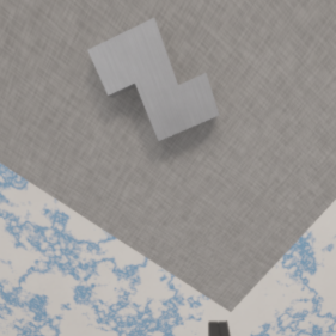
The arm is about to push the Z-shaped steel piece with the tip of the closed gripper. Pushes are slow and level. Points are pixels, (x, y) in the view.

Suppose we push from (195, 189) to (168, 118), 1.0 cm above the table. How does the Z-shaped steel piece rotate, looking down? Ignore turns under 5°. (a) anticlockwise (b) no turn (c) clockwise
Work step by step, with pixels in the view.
In the view, it goes mostly up.
The center of mass is at (157, 85).
The push's line passes through the center of mass.
Pushing up, through the center of mass, slides it with almost no turn.
Answer: b
